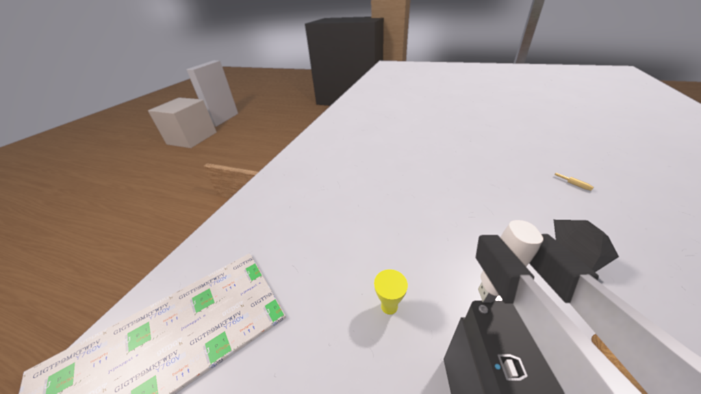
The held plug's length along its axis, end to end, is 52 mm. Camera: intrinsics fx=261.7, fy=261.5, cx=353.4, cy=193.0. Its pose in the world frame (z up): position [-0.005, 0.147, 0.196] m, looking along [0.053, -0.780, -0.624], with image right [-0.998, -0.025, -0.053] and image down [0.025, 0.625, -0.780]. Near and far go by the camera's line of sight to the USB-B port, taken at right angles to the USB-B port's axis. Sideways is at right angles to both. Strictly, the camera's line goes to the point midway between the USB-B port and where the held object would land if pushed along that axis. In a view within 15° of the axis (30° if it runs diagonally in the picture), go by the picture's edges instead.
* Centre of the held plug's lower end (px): (486, 295)
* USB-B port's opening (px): (512, 367)
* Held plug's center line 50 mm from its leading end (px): (523, 234)
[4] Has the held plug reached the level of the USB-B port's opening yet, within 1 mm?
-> Yes
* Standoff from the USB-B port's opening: 0.4 mm
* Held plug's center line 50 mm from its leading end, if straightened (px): (516, 234)
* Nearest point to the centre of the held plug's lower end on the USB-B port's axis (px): (513, 366)
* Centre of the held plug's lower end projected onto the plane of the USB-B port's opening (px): (486, 296)
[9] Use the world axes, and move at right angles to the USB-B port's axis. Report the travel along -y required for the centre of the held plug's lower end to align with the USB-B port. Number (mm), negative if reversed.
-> -34.5
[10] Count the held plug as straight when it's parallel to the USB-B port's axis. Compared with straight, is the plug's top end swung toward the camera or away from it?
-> The top end is swung away from the camera.
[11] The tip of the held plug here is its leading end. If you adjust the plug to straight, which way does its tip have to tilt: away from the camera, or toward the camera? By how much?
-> Away from the camera, 3 degrees
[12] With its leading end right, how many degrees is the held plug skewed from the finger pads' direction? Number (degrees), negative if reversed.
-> -4
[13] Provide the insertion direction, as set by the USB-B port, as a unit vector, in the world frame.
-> [0.00, 0.00, -1.00]
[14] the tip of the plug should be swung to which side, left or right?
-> right
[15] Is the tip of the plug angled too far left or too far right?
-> Too far left
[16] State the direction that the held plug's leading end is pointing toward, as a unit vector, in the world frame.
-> [0.06, 0.00, -1.00]
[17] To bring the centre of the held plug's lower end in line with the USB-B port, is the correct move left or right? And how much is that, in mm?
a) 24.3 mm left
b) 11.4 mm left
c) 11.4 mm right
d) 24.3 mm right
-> d
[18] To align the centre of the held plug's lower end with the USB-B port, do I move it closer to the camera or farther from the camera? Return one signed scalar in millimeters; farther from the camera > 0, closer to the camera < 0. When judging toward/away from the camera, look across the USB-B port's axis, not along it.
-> -24.6
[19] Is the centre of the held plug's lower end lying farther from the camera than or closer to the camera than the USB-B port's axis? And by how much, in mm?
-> Farther, 24.6 mm
